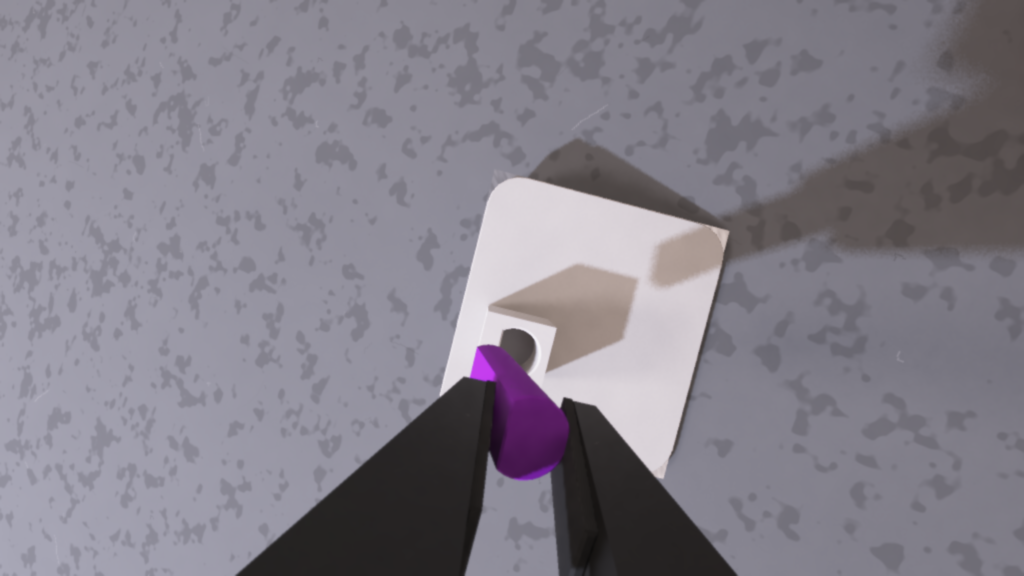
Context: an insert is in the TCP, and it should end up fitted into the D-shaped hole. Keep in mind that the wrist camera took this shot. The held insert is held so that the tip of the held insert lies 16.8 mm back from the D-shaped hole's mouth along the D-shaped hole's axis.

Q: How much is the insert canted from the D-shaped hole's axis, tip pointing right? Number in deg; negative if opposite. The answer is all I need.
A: -9
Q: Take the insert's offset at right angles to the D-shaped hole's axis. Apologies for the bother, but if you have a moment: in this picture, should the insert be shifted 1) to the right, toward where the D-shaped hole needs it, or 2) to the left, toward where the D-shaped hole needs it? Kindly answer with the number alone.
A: 1
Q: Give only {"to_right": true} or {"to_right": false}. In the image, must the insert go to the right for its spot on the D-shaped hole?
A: {"to_right": true}
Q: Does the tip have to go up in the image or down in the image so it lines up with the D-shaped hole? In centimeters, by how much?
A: Up, 0.1 cm
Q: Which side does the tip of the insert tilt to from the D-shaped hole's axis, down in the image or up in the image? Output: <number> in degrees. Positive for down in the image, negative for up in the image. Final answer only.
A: -1
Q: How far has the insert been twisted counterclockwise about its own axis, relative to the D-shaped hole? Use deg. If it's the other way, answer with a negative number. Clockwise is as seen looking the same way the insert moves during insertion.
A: 1
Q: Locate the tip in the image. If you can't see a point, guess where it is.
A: (486, 371)
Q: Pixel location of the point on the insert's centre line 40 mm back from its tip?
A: (526, 436)
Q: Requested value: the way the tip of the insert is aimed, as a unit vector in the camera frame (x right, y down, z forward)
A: [-0.21, -0.07, 0.98]
